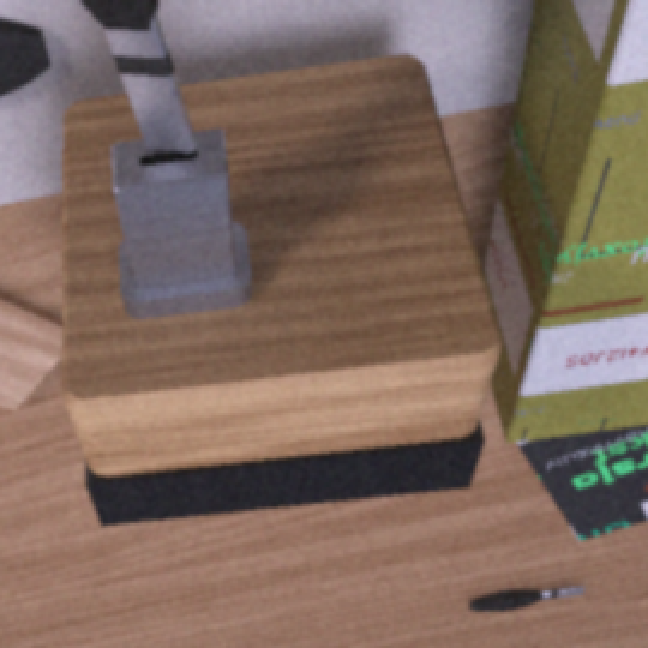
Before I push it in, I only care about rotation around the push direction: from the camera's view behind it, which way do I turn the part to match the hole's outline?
Counterclockwise
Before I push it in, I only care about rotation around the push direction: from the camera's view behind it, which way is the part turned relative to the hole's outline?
Clockwise
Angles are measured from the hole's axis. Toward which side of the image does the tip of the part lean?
Right
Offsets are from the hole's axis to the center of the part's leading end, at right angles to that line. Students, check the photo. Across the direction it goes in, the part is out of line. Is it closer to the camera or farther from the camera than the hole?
Farther
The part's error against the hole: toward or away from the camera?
Away
